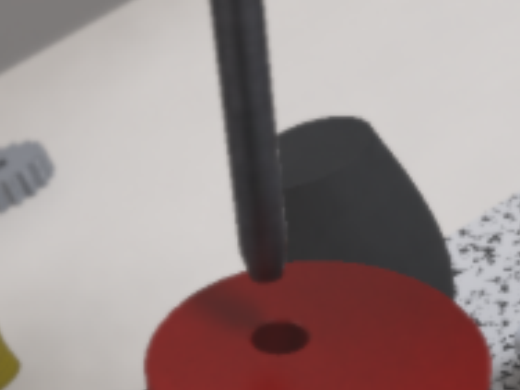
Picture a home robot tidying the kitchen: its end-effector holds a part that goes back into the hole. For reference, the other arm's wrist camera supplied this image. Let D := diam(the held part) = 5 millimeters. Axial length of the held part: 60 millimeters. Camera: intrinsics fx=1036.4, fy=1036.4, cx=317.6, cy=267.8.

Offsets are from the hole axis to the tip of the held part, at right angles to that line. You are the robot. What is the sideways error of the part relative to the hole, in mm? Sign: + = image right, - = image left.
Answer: -1.2 mm

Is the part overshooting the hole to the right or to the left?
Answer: left

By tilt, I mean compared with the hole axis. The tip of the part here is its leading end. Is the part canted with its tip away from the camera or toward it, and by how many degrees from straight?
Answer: Tip toward the camera, 5°

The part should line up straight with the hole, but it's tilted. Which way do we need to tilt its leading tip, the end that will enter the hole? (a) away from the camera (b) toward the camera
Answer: a

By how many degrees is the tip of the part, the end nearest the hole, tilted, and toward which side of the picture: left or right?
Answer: 4° to the right

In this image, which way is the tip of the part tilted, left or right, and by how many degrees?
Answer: Right, 4 degrees

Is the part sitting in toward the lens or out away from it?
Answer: out

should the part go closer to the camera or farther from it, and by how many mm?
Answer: closer to the camera, 0.9 mm
